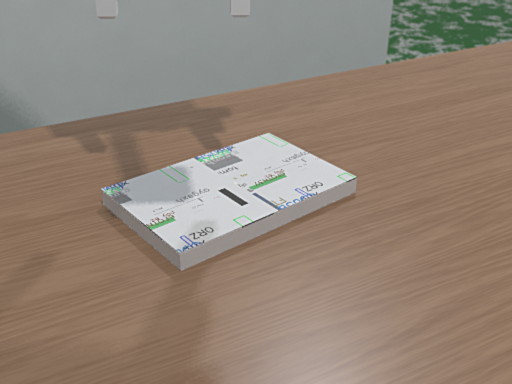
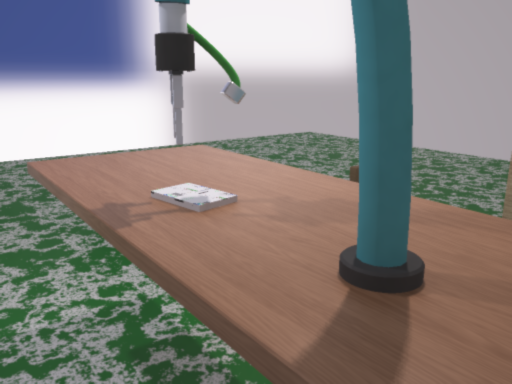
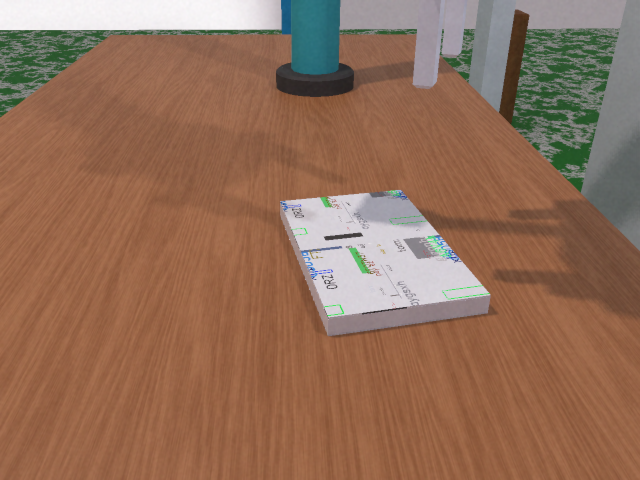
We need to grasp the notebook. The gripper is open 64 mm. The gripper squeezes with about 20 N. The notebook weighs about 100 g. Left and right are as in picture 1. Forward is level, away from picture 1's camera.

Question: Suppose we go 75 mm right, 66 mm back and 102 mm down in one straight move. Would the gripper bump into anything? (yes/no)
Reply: yes
